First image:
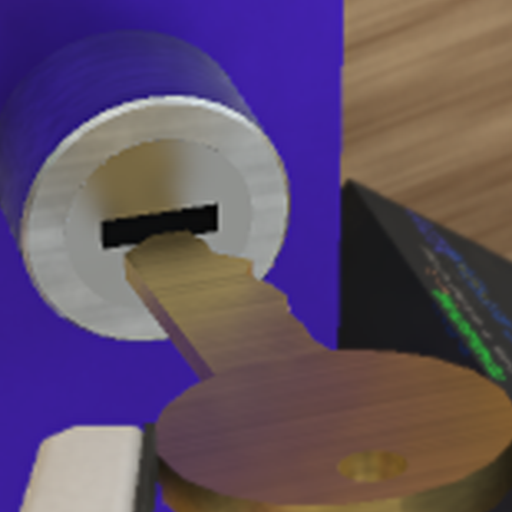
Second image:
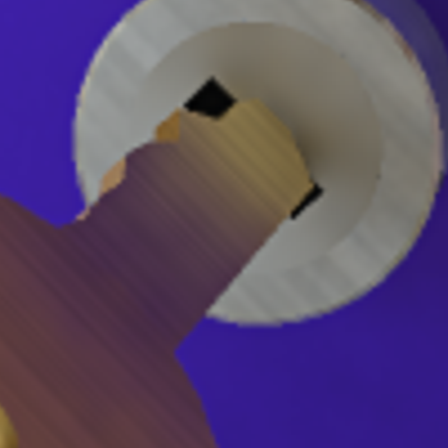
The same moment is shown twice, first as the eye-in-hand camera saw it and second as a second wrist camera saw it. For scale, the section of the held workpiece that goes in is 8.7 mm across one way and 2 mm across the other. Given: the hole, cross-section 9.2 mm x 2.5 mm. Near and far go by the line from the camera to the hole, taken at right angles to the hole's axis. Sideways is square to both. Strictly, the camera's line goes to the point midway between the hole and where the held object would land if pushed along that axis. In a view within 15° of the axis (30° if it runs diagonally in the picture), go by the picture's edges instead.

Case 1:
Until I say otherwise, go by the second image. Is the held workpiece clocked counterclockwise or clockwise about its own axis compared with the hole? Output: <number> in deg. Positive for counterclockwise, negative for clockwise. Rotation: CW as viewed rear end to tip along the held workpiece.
0
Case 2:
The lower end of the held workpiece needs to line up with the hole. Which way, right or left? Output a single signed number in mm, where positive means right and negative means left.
-1
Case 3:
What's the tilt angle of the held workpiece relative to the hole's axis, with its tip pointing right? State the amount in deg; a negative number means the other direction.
8
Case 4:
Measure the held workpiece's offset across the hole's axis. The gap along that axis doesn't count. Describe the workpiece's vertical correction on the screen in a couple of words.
Move it down
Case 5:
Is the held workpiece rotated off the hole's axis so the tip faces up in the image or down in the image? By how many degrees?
Up, 8 degrees
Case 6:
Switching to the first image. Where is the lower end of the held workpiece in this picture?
(170, 245)
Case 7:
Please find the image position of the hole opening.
(159, 226)
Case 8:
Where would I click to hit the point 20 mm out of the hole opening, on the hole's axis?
(234, 366)
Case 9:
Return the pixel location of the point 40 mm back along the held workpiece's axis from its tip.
(343, 452)
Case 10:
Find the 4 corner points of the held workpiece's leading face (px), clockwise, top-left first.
(152, 235), (185, 230), (188, 255), (155, 260)
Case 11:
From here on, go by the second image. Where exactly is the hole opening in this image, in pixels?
(253, 147)
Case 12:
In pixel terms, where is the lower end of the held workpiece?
(262, 125)
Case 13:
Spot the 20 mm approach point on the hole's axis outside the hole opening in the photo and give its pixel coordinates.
(195, 220)
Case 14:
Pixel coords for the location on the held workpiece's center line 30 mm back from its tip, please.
(82, 314)
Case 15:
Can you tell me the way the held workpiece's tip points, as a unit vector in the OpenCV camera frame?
[0.41, -0.32, 0.86]
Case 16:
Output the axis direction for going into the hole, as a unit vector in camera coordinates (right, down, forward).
[0.28, -0.20, 0.94]
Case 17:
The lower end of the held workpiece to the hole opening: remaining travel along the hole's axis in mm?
1 mm
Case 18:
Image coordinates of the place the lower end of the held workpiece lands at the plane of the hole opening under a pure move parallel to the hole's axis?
(263, 123)
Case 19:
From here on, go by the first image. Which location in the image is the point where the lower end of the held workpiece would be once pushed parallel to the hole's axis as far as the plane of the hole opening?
(168, 241)
